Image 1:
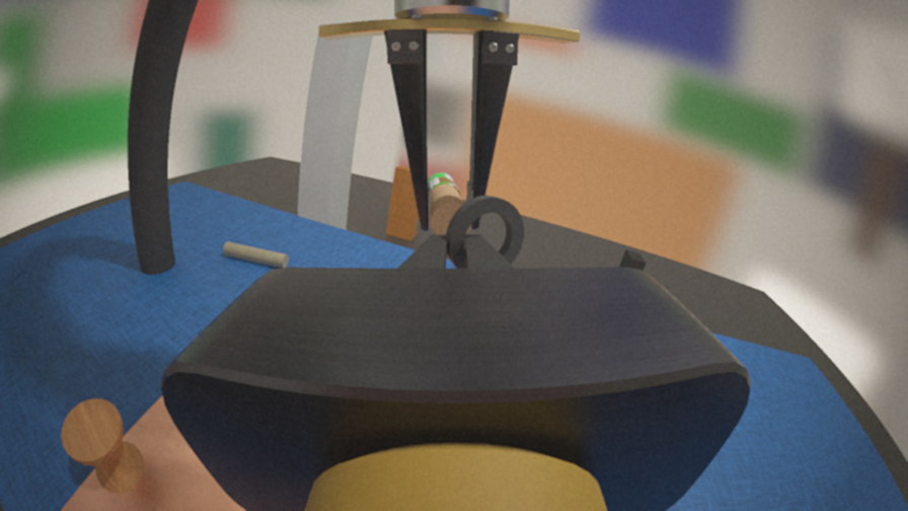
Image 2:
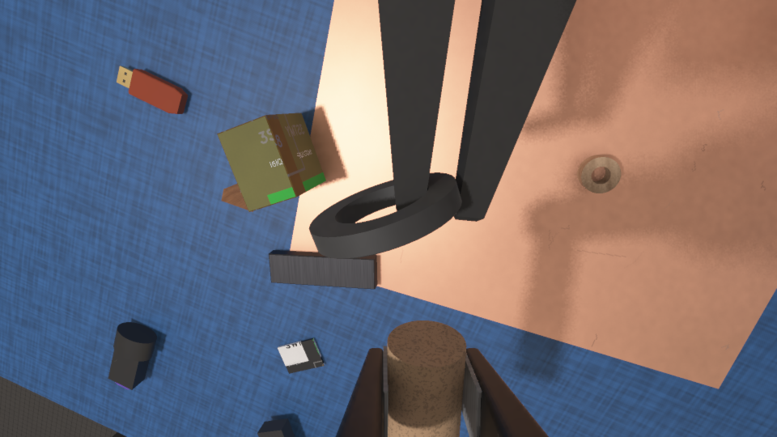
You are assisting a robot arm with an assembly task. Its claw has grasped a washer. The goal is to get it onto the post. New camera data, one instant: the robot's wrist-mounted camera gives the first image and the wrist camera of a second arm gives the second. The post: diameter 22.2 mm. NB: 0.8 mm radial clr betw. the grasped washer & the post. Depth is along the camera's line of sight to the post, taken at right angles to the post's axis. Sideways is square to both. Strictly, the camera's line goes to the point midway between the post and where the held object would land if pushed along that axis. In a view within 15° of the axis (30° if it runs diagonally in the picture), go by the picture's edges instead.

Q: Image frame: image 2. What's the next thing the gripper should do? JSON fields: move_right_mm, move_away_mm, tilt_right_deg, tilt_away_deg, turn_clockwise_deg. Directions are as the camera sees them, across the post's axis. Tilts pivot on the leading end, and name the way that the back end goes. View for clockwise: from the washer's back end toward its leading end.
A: {"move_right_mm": 10.8, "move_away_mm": 4.6, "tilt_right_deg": 19, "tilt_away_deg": 1, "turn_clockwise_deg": 0}
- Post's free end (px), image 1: [451, 222]
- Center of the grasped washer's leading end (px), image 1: [483, 236]
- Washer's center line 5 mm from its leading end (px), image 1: [488, 239]
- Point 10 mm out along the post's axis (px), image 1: [452, 227]
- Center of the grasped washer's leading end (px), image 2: [388, 221]
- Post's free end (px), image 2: [426, 341]
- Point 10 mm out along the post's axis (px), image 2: [427, 310]
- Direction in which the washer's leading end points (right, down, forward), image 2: [0.32, 0.90, 0.30]
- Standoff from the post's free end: 37 mm
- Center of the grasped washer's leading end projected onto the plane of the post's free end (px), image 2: [387, 350]
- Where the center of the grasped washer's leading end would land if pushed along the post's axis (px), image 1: [471, 214]
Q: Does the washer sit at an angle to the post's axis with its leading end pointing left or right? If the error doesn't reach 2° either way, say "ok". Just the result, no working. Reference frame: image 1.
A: Left
